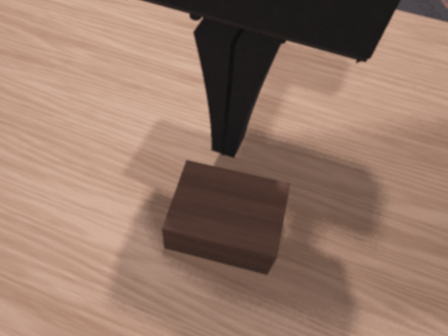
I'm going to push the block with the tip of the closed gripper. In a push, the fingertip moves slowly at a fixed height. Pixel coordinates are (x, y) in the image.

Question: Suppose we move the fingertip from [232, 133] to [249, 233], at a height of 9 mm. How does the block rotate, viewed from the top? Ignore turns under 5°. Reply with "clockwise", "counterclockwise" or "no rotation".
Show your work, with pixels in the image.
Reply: In the image, it goes mostly down.
The center of mass is at [226, 216].
The push's line passes right of the center of mass.
Pushing down, right of the center of mass, turns it clockwise.
Answer: clockwise
